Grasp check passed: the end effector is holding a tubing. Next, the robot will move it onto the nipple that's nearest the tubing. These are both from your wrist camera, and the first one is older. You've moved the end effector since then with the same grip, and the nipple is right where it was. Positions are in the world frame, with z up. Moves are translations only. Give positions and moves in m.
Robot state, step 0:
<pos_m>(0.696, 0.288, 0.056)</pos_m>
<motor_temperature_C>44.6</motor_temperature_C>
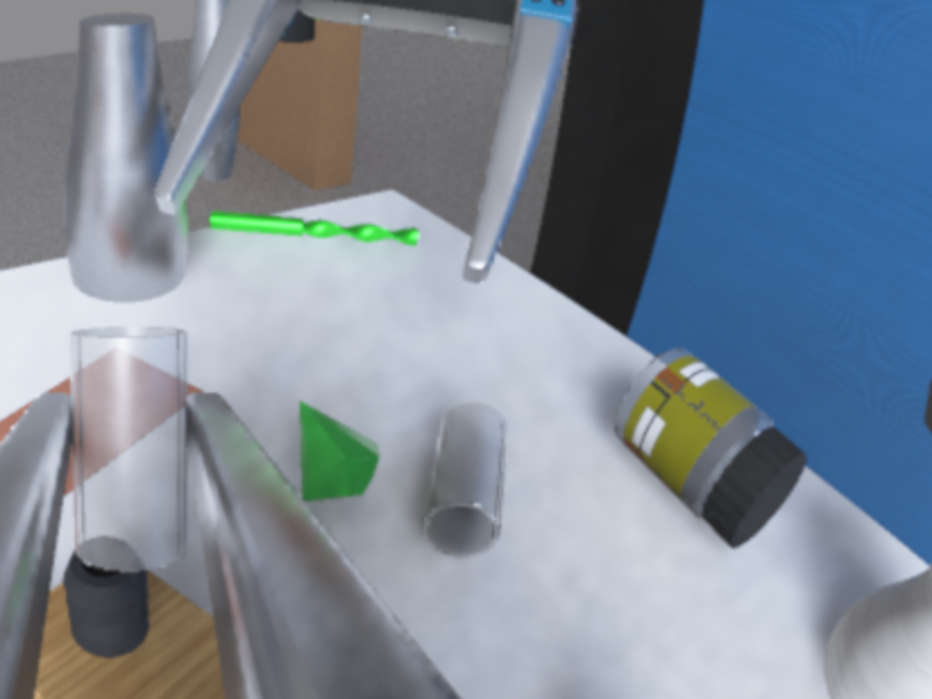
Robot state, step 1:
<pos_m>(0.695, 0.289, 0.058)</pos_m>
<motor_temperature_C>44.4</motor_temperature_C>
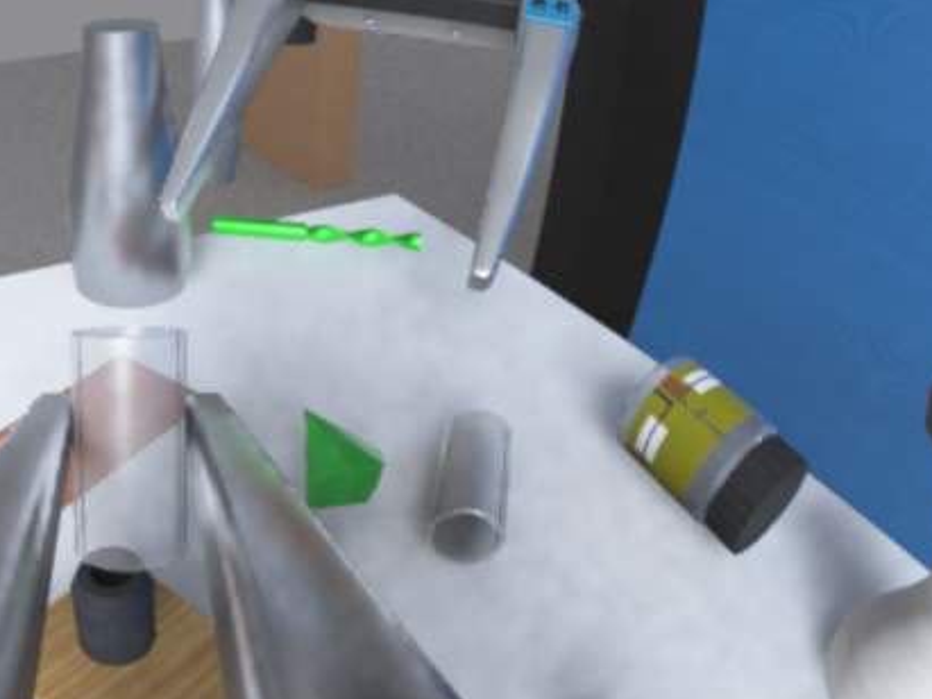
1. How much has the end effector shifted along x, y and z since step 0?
(-0.001, 0.001, 0.002)
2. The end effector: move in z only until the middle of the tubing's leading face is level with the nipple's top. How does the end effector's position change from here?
(0.000, 0.000, -0.011)
